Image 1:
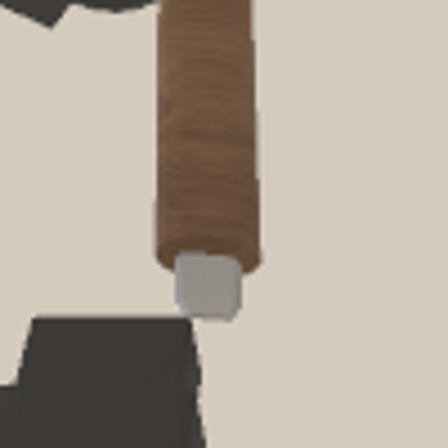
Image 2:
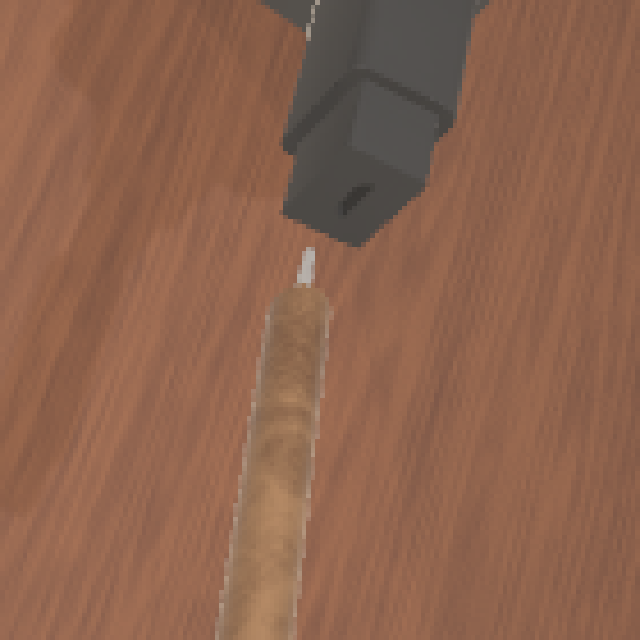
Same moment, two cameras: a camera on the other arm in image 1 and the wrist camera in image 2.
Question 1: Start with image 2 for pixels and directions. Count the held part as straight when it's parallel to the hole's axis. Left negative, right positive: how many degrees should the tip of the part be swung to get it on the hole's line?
4°
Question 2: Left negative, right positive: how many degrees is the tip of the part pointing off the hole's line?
-4°
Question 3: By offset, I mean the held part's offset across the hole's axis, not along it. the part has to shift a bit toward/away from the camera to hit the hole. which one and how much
toward, 6.7 mm
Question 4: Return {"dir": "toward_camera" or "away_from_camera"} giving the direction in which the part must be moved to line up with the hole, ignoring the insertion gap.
{"dir": "toward_camera"}
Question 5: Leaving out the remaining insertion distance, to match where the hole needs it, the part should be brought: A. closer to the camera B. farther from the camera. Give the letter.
A
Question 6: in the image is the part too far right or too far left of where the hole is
too far left
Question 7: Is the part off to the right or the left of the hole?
It's off to the left.
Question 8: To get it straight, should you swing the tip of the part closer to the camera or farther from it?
closer
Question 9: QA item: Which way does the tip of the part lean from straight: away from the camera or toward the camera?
The tip leans 7° away from the camera.
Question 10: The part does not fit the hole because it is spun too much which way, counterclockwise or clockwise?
counterclockwise
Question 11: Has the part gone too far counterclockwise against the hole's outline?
Yes
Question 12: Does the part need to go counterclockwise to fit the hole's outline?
No
